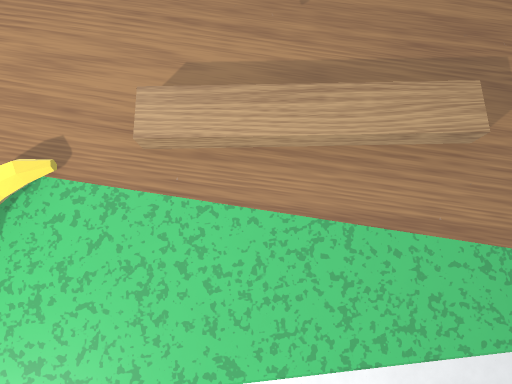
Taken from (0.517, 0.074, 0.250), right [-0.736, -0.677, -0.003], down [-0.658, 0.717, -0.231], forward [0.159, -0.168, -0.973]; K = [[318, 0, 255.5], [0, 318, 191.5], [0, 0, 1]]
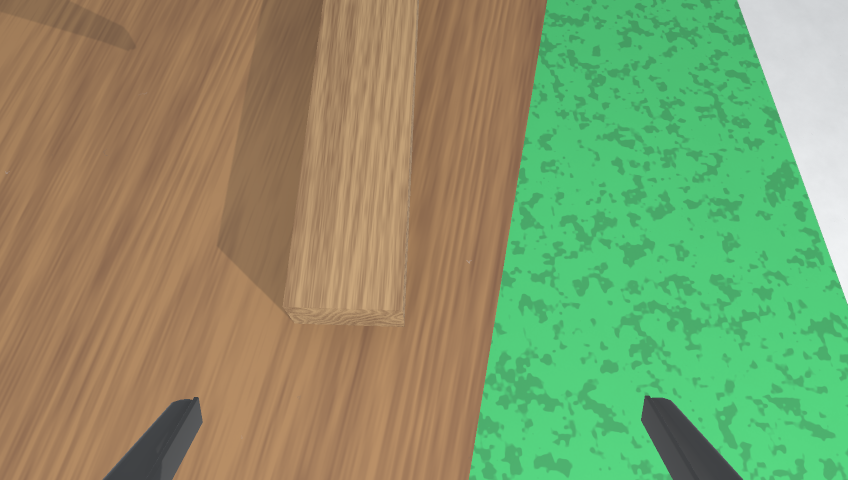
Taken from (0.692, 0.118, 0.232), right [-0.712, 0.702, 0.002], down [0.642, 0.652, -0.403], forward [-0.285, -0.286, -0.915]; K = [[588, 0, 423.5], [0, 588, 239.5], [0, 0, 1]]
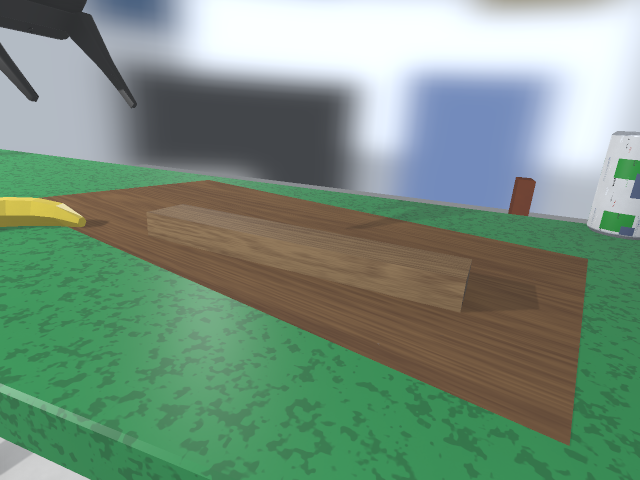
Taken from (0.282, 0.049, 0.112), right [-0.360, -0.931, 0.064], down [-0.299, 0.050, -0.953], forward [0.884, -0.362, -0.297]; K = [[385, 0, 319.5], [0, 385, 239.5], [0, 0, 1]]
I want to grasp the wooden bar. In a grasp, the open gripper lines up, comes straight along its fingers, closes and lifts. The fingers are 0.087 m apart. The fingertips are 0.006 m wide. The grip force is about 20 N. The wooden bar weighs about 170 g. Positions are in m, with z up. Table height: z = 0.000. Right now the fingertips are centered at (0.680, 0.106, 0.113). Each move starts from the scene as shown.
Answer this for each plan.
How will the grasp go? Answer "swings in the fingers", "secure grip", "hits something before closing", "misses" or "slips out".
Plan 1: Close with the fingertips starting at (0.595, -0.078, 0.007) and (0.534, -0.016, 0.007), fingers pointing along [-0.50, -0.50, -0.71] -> secure grip
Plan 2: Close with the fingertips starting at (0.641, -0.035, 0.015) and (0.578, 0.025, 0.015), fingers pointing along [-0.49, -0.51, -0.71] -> secure grip
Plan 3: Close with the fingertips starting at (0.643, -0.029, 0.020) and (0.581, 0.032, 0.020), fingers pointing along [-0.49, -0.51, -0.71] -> secure grip
